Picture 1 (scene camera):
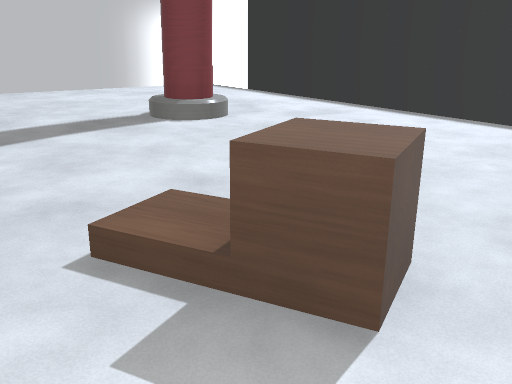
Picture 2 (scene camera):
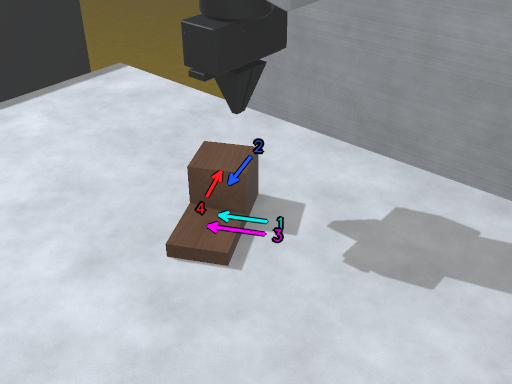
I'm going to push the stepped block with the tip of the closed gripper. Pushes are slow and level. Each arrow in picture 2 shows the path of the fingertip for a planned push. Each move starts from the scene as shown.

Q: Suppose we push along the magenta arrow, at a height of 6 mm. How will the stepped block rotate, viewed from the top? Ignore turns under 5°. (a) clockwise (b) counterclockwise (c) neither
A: a

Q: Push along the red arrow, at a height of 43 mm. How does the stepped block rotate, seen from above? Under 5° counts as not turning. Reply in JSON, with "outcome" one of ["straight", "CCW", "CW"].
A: {"outcome": "straight"}
